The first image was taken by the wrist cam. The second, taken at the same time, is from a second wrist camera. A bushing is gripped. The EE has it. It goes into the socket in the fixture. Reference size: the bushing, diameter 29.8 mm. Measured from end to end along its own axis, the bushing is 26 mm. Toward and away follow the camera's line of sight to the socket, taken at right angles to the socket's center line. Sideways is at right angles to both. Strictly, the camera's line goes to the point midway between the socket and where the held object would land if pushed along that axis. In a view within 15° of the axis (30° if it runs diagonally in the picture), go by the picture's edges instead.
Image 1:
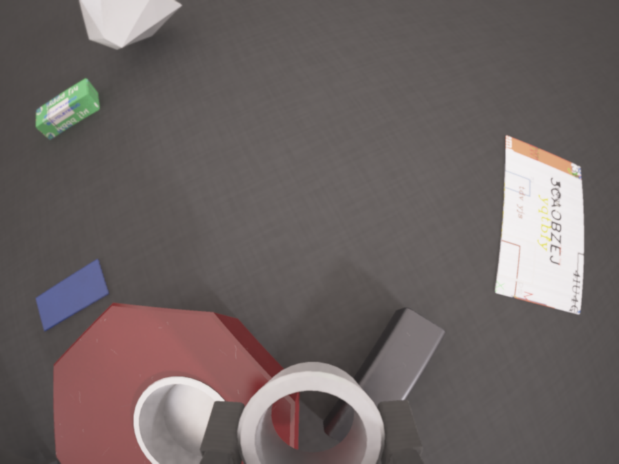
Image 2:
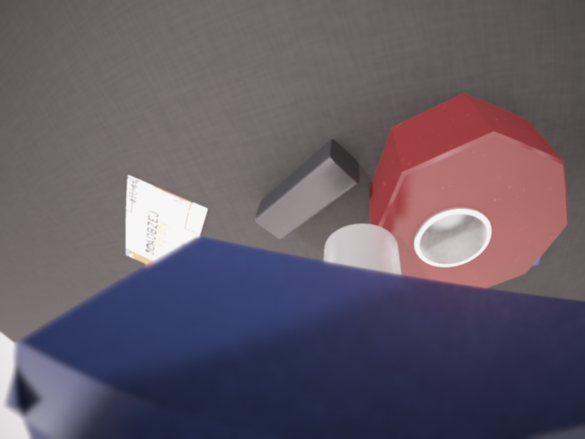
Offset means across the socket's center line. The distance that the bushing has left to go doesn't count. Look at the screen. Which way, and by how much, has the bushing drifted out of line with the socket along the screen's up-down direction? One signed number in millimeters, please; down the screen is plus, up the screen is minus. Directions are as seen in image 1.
-9.5 mm
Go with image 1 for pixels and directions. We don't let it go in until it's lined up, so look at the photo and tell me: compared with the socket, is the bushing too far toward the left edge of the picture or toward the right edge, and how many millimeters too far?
Toward the right edge, 39.1 mm
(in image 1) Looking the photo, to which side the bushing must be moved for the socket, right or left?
Left
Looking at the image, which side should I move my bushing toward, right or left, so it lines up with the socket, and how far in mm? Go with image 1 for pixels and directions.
Left, 39.1 mm
